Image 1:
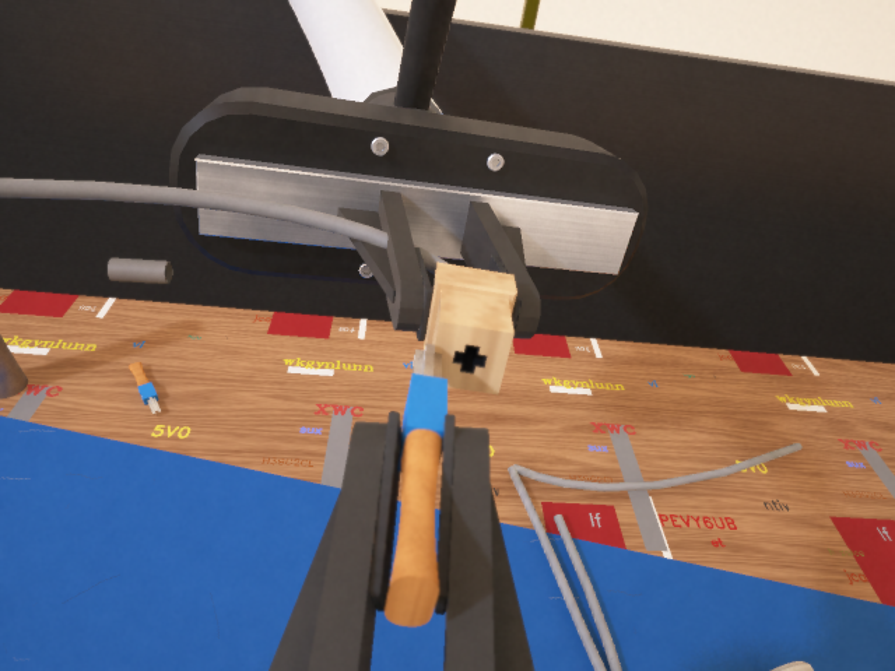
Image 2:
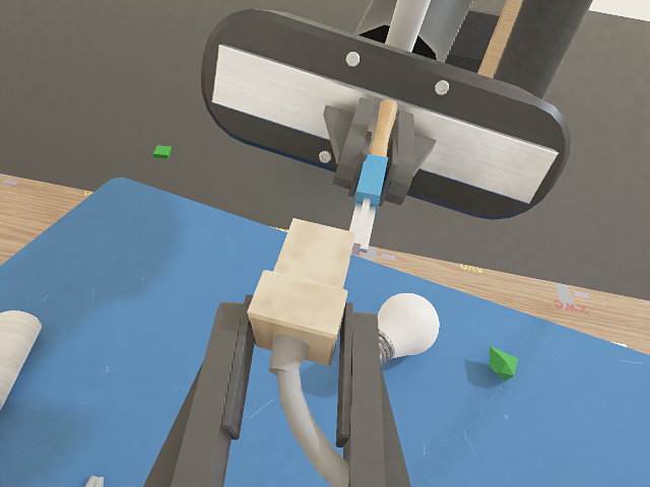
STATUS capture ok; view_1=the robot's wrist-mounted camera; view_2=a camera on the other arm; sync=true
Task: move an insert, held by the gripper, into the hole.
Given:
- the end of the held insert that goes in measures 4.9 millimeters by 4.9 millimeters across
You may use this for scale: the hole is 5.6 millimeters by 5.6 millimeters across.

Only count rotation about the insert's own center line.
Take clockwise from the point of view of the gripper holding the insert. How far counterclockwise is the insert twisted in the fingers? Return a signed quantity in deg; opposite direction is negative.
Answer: -9
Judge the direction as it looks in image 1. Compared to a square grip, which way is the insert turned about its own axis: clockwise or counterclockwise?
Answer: clockwise
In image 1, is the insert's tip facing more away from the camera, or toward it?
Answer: away
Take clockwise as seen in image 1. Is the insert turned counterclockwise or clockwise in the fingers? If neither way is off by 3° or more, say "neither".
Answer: clockwise
